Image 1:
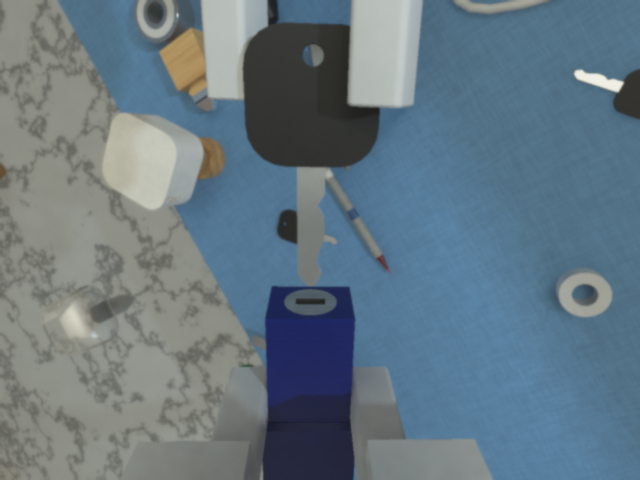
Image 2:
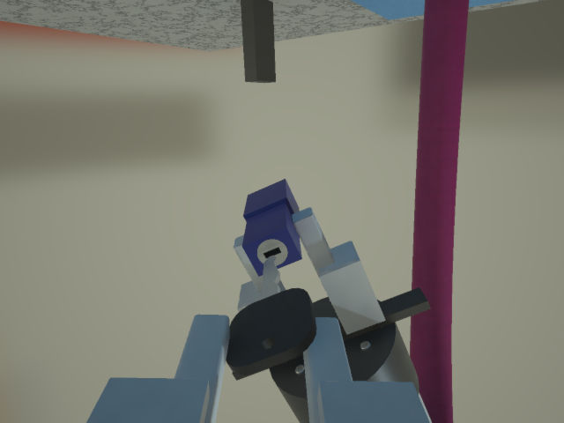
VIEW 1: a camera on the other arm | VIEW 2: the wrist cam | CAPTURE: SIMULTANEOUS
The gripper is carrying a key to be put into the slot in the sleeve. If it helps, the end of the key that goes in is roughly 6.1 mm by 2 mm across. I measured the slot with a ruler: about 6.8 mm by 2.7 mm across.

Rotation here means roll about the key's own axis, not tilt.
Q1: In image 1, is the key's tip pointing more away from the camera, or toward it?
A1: Away
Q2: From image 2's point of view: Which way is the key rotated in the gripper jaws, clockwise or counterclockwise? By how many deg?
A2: 27 degrees counterclockwise
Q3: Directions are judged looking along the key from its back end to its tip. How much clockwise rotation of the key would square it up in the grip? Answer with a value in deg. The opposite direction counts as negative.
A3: 27
